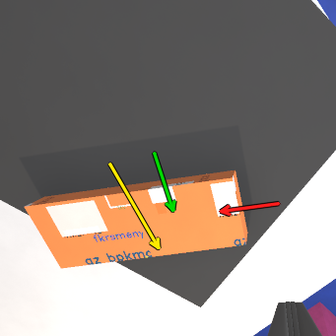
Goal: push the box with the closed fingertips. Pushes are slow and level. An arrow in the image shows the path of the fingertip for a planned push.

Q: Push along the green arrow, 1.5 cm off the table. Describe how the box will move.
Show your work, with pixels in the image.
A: The push goes from (154, 153) to (173, 210).
In the image, it goes mostly down.
The center of mass is at (145, 220).
The push's line passes right of the center of mass.
Pushing down, right of the center of mass, turns it clockwise.
Answer: It slides, and turns clockwise by about 15° (seen from above).
